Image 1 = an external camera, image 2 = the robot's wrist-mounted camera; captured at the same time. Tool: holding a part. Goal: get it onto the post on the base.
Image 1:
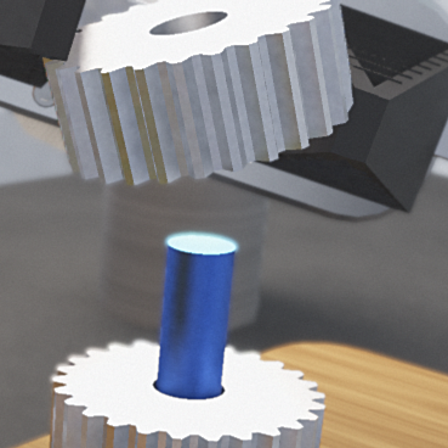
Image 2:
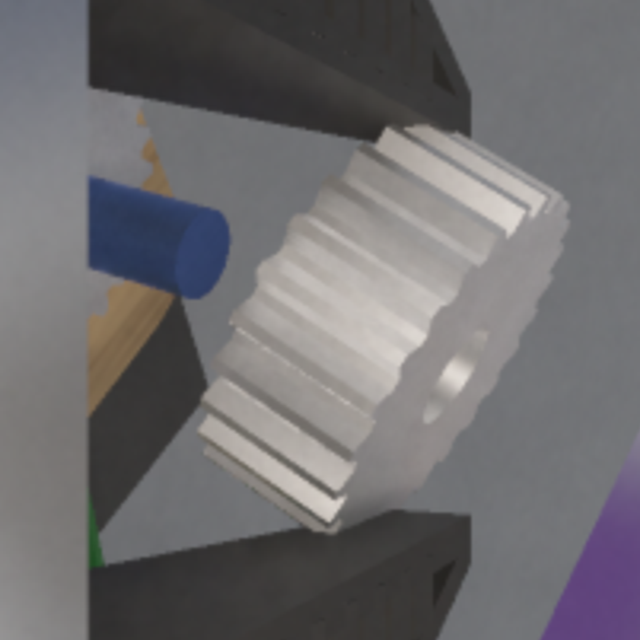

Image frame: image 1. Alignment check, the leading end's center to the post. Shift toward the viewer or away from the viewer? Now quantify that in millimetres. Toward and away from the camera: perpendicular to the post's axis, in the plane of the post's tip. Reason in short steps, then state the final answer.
Image 1: leading end at (209, 131), post at (201, 244)
Image 2: leading end at (332, 295), post at (203, 254)
Let g be the gap along the axis, d the offset away from image 1's camera, and s the offset to the right in image 1
s ≈ -0.3 mm
In image 1 it looks 15.2 mm out along the axis: 0.97 g + 0.26 d = 15.2
In image 2 it looks 12.8 mm out along the axis: 0.85 g - 0.52 d = 12.8
Solving: g = 15.5 mm, d = 0.7 mm
Answer: Toward, 0.7 mm

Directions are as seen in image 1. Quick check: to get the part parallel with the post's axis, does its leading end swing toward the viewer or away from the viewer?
Toward

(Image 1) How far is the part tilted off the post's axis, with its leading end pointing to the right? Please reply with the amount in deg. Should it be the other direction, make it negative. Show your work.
Leading end at (209, 131)
10 mm back along its center line: (195, 58)
If it were straight, that would be at (216, 55)
The difference has a component of 20.9 px to the left
At about 7.57 px/mm, that's 20.9 / 7.57 = 2.8 mm
Its rear end leans asin(2.8 / 10) = 16° that way, so its leading end points to the right
Answer: 16

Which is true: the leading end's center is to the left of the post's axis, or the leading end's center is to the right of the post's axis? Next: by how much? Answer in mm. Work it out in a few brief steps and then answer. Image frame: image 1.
Leading end at (209, 131), post at (201, 244)
Gap along the axis ≈ 15.5 mm
Pushed straight on, it lands at (199, 242)
Its miss has a component of 2.2 px to the left
Scale that way ≈ 7.22 px/mm
Offset = 2.2 / 7.22 = 0.3 mm
Answer: Left, 0.3 mm
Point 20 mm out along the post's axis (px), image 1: (214, 98)
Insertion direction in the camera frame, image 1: [-0.06, 0.92, 0.38]
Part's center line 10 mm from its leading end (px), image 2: (415, 349)
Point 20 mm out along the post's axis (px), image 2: (377, 304)
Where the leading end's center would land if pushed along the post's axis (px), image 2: (199, 256)

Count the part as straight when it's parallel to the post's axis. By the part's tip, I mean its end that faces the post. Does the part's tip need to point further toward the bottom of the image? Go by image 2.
Yes

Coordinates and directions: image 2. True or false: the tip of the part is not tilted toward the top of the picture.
False
